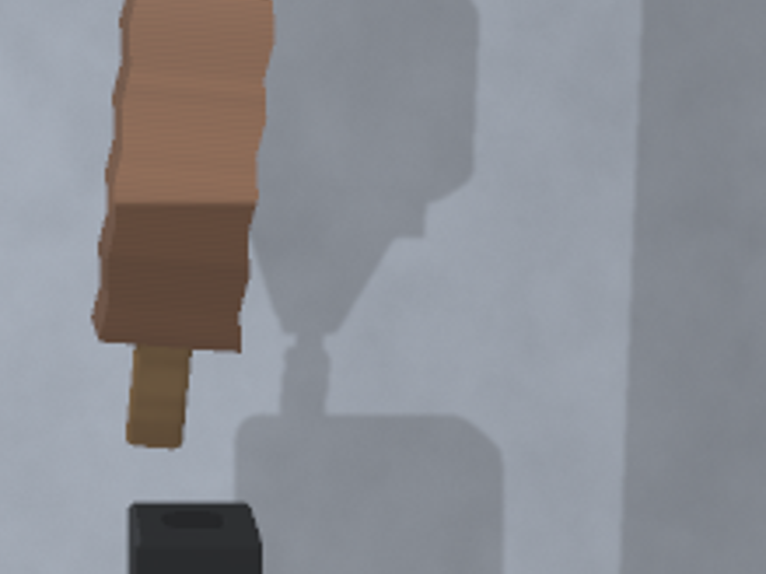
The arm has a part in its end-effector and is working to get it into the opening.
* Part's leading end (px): (153, 443)
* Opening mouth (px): (194, 520)
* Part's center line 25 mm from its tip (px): (192, 55)
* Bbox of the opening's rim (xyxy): [160, 511, 227, 528]
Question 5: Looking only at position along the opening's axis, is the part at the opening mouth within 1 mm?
No
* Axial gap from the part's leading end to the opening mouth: 4.0 mm
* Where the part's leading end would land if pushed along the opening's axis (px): (152, 500)
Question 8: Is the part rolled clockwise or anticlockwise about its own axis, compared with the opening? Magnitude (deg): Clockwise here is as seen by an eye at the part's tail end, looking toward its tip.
Unclear from this view: probably between 5° clockwise and 23° anticlockwise. I'd look again from closer, or from another side.
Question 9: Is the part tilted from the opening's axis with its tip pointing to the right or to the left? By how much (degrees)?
Left, 4°
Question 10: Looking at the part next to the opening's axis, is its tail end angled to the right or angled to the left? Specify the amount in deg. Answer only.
Right, 4°
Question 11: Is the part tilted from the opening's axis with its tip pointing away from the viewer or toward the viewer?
Toward
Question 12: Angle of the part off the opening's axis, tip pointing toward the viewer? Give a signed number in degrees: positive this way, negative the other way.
7
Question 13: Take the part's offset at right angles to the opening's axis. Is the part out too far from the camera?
Yes
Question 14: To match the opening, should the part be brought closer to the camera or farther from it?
Closer
